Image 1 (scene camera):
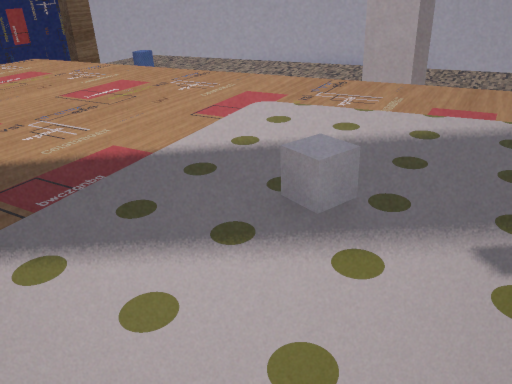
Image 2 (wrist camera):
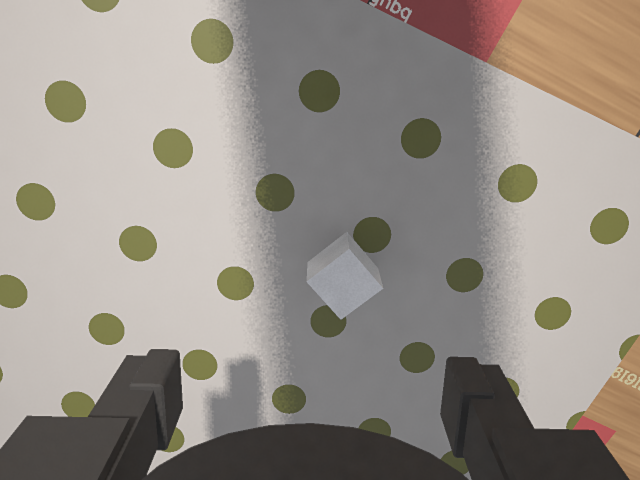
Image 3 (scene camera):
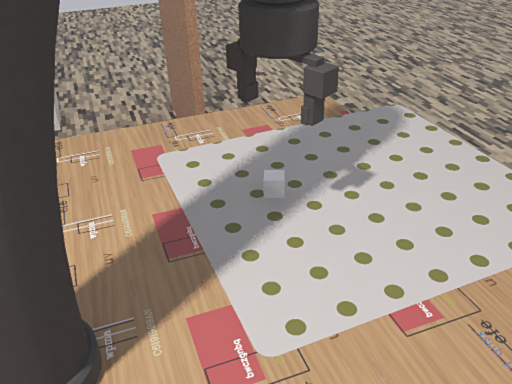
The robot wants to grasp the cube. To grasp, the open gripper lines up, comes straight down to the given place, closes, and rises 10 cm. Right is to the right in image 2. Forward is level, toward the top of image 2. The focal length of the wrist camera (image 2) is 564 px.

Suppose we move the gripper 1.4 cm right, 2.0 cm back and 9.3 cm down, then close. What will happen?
It slips out as the fingers close.
